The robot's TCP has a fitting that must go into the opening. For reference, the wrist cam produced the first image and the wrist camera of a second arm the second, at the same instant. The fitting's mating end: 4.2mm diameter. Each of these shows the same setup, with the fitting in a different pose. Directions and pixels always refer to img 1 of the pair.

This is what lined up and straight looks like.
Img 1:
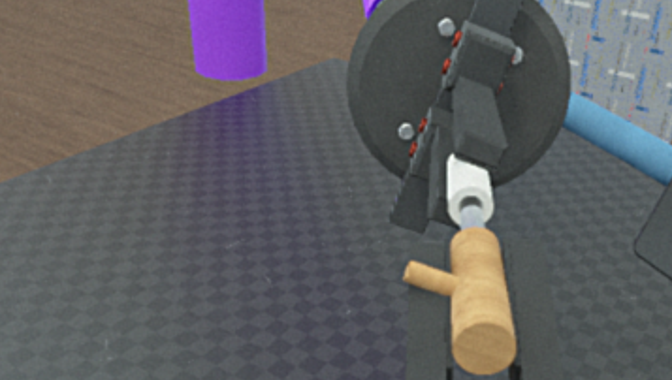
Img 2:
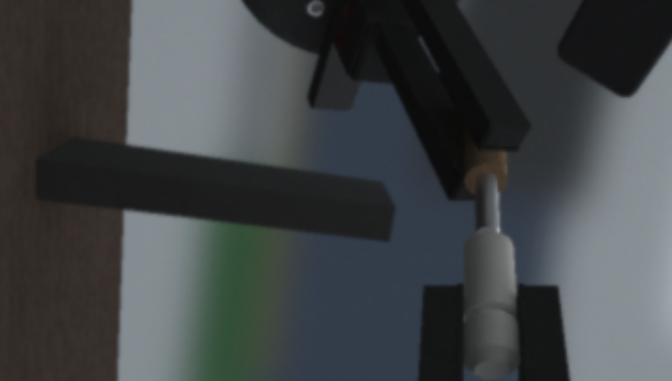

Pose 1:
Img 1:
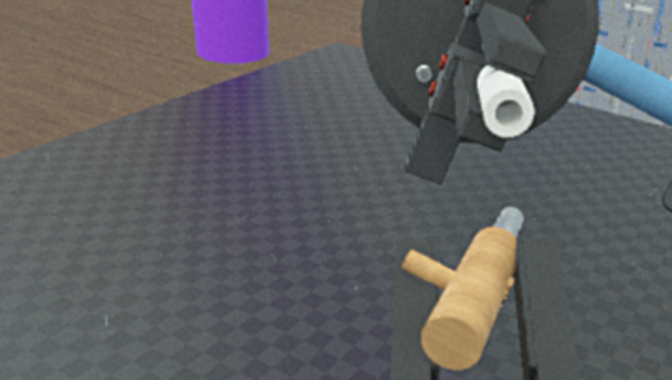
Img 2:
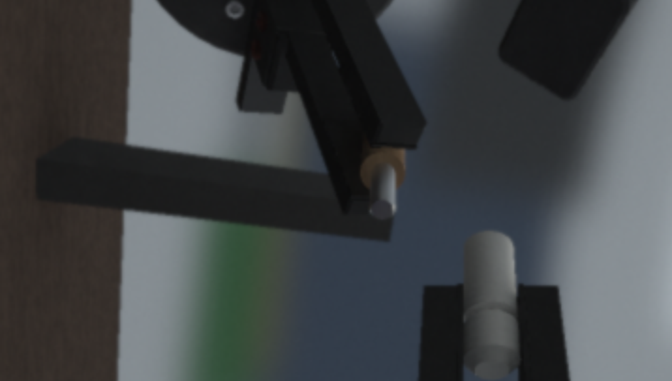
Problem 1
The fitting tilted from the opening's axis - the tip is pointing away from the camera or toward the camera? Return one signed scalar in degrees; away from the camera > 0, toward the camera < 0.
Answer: 5
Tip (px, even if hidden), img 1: (512, 216)

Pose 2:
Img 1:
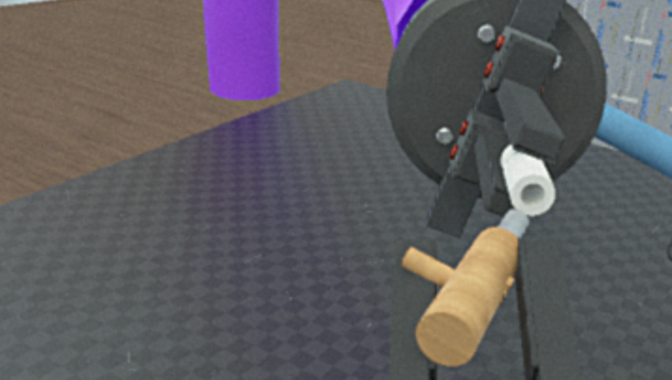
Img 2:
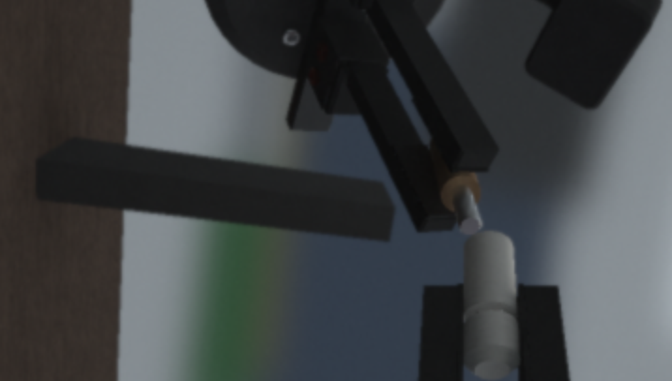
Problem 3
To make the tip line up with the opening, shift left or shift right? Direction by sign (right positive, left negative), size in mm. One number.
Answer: 4.0
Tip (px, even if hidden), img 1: (517, 218)

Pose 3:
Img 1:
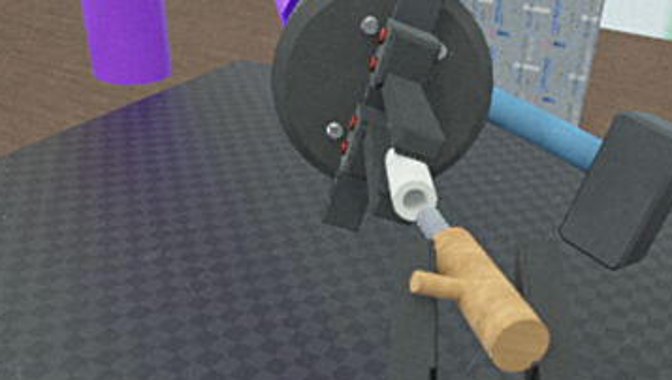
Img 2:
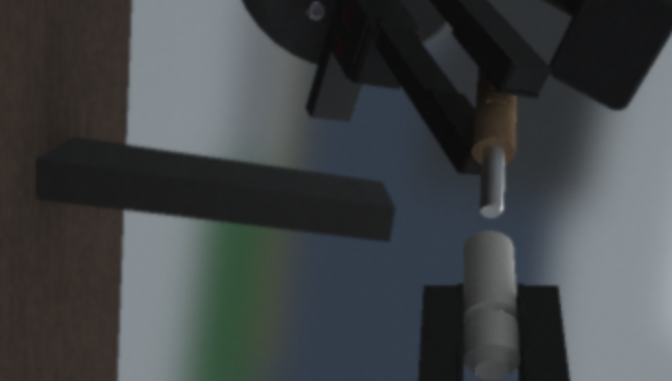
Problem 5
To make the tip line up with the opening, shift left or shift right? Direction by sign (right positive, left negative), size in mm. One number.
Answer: -1.3
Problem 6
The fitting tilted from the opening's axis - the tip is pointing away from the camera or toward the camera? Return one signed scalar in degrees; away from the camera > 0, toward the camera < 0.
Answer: -3
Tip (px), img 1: (426, 215)
